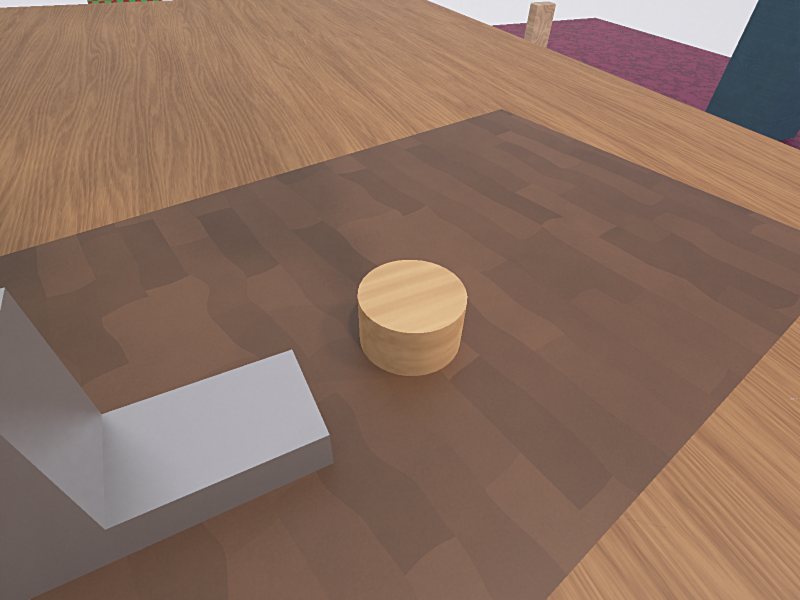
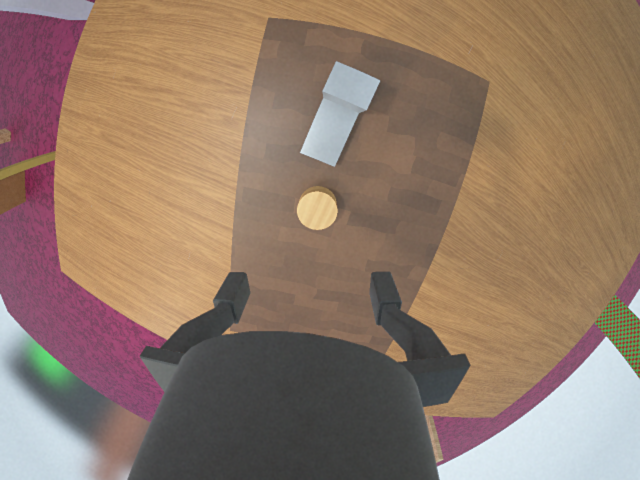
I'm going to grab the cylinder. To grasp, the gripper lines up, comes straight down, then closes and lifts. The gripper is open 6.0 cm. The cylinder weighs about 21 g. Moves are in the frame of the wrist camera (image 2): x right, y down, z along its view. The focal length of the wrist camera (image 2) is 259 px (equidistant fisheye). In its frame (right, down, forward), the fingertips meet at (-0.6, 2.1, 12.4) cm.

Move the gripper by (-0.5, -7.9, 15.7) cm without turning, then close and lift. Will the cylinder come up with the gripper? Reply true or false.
false
